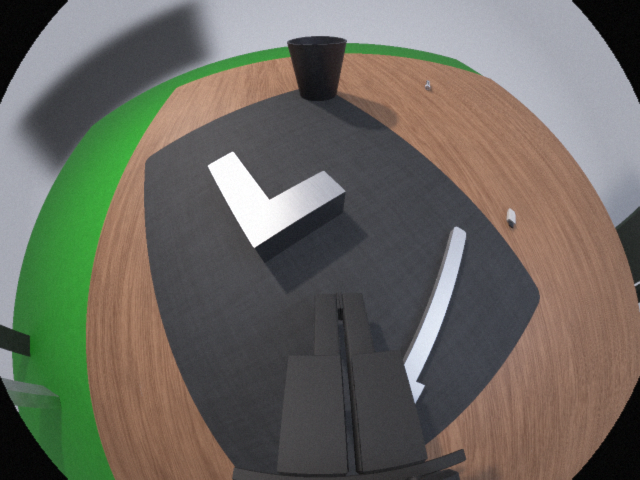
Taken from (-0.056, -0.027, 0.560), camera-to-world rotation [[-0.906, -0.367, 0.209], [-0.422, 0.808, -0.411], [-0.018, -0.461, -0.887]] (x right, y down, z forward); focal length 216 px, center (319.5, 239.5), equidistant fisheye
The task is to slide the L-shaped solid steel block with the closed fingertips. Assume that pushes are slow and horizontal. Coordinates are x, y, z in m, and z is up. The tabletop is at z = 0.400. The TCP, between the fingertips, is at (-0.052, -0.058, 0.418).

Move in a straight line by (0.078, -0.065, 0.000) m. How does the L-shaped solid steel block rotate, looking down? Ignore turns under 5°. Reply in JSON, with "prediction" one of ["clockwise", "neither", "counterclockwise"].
{"prediction": "counterclockwise"}

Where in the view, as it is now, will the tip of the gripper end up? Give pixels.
(283, 191)

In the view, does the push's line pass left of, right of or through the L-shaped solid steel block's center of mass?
Right of it

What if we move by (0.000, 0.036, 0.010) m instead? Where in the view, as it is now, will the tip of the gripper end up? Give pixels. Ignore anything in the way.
(314, 348)

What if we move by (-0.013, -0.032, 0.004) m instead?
(373, 262)
